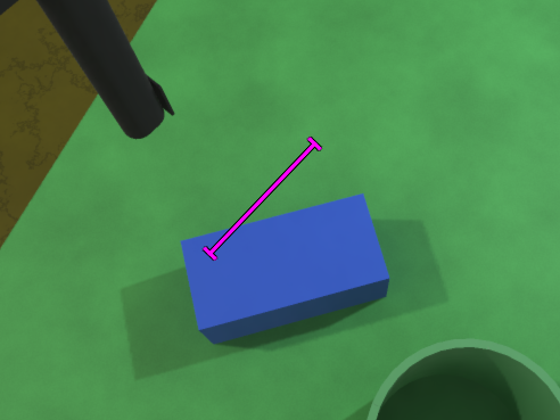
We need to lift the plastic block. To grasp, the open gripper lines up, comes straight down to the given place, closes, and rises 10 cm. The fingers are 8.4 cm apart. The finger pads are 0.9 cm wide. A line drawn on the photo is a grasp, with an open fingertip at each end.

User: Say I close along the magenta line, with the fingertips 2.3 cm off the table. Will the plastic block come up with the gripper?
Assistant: No
